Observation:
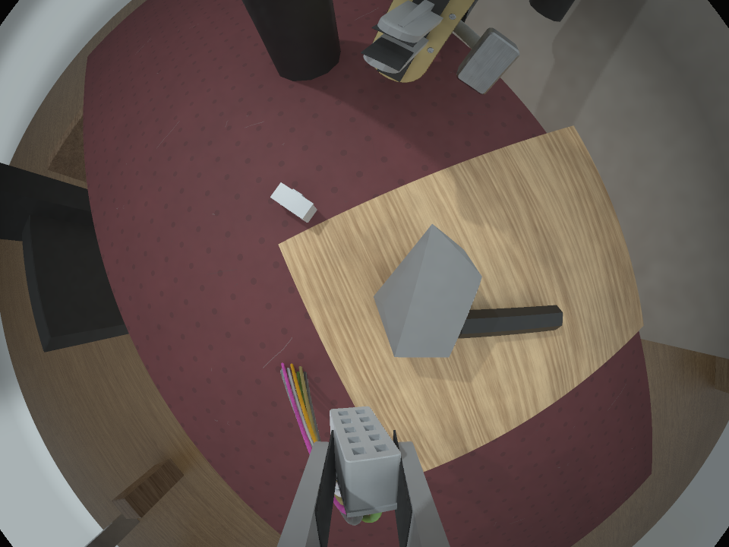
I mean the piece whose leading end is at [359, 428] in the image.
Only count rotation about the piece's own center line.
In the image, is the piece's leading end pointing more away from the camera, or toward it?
toward
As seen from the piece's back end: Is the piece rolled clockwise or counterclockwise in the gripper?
clockwise
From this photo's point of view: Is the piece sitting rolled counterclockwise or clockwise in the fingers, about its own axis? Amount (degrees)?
counterclockwise, 13 degrees
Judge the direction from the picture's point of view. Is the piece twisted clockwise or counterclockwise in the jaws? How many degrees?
counterclockwise, 13 degrees
